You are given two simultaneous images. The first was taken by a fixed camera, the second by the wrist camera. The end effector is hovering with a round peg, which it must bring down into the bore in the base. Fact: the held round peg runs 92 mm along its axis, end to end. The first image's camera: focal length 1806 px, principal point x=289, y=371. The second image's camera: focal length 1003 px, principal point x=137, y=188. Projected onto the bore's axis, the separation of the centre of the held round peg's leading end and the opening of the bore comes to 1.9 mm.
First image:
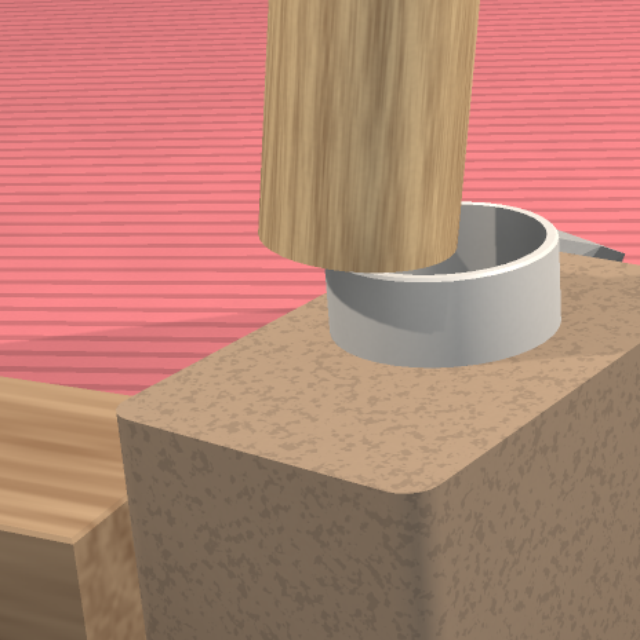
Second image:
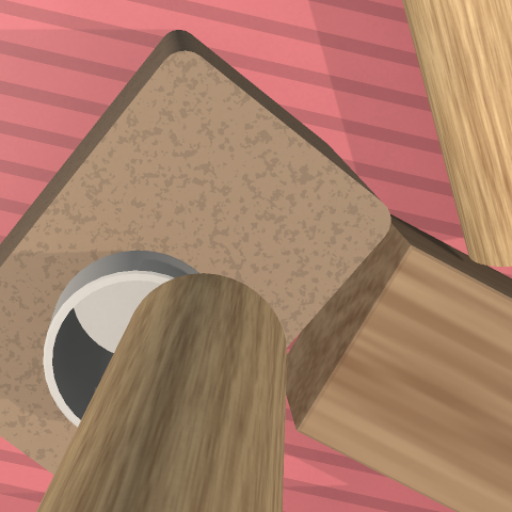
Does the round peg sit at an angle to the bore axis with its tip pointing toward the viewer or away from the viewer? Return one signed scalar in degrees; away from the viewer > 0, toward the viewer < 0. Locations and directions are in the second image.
1

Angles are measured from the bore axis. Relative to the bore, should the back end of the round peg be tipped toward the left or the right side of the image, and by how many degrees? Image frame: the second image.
Toward the right side, 8 degrees

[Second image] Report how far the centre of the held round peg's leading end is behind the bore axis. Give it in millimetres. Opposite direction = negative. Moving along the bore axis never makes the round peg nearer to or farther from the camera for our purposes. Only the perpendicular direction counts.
-2.5
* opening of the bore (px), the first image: x=440, y=237
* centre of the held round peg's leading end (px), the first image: x=357, y=237
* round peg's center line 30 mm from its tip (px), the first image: x=373, y=11
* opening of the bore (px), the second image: x=137, y=362
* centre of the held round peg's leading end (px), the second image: x=205, y=351
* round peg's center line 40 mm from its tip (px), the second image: x=176, y=468
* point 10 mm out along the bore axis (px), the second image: x=136, y=387
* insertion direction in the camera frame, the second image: [0.02, -0.21, 0.98]
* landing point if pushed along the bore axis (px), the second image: x=204, y=346
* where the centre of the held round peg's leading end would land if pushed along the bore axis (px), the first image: x=358, y=251

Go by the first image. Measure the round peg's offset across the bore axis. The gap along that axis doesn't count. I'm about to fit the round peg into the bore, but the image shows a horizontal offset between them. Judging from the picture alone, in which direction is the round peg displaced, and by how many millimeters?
Left, 10.9 mm.

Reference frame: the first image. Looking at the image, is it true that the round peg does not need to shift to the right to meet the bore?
No
